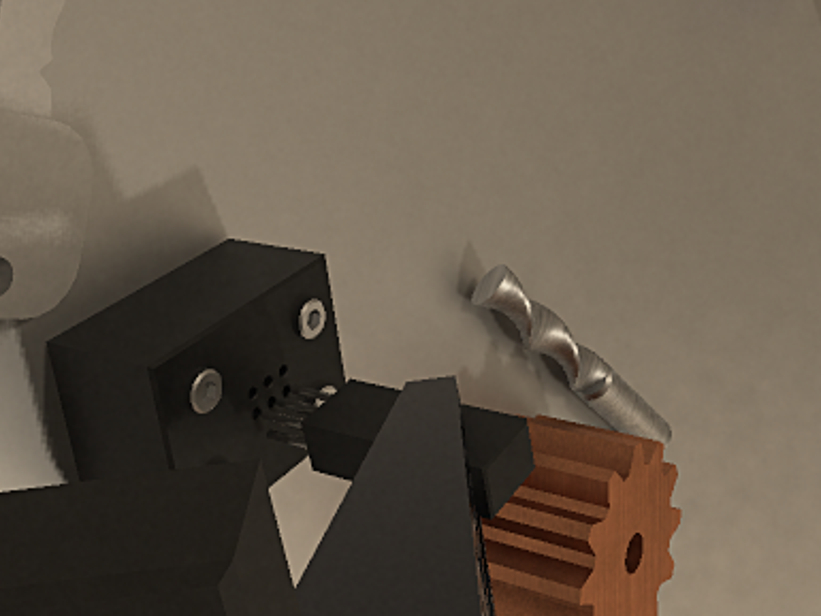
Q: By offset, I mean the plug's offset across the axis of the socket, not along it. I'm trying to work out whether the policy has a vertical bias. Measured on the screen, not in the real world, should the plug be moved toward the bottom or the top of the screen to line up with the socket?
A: Top
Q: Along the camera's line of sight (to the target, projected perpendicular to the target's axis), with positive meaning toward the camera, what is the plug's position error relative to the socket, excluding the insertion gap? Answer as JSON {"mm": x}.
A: {"mm": -1.6}
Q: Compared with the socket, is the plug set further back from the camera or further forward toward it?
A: Further back
